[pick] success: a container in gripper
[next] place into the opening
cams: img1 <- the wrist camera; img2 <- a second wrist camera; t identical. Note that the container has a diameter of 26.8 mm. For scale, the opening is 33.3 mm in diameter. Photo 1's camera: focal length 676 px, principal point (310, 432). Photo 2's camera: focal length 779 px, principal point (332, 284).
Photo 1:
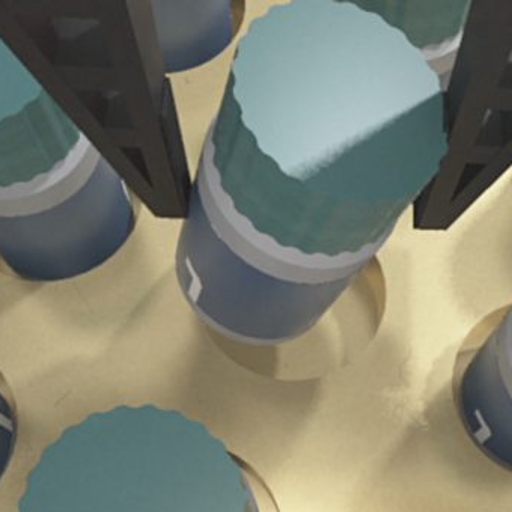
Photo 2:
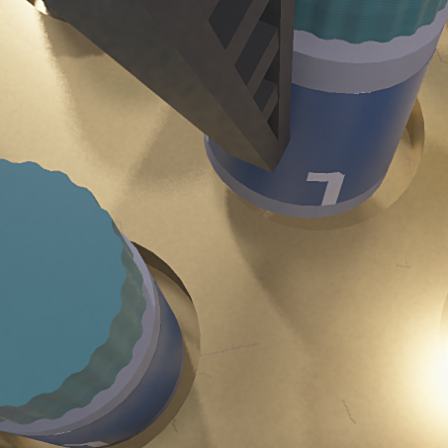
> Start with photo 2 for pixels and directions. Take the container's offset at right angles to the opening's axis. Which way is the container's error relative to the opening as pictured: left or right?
Left

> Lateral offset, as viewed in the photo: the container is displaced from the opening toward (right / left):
Left

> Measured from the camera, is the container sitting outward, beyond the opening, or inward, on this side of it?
Inward

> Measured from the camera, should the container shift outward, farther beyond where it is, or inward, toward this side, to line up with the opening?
Outward

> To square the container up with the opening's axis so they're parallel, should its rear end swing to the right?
No

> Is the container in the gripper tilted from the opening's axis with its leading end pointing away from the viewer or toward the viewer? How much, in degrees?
15 degrees toward
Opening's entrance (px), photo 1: (292, 290)
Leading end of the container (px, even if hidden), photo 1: (253, 274)
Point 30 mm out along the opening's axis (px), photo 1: (293, 188)
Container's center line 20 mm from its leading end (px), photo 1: (285, 212)
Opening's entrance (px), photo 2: (316, 127)
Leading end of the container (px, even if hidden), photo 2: (296, 149)
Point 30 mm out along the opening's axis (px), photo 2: (328, 7)
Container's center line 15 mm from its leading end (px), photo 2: (313, 73)
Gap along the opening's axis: 4.6 mm
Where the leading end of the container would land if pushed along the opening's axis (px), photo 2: (295, 162)
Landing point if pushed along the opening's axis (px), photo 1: (254, 286)
